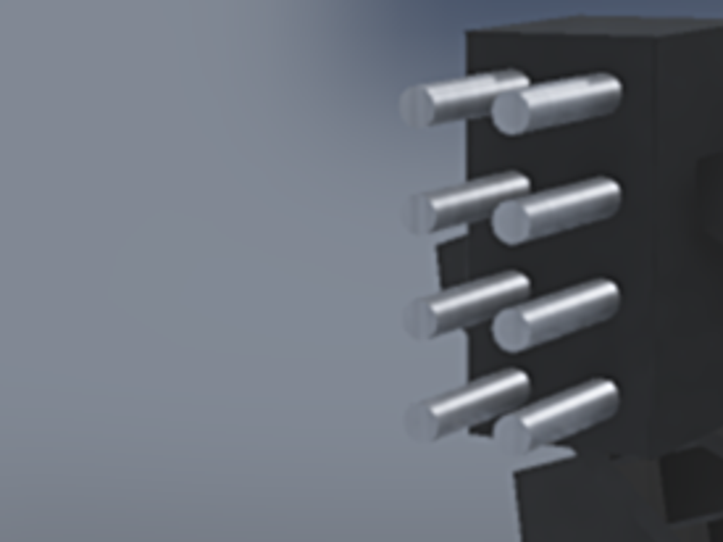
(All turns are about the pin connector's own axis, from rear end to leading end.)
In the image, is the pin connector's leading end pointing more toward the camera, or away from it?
Toward
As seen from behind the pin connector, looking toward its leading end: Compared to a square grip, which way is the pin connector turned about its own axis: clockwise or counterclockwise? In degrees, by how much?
Counterclockwise, 20°
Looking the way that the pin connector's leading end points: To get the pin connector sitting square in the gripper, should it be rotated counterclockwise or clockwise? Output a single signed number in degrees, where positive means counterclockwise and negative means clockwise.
-20
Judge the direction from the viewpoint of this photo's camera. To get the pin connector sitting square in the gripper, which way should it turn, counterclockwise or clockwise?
Counterclockwise
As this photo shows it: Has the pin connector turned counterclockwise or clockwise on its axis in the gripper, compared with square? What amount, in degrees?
Clockwise, 20°
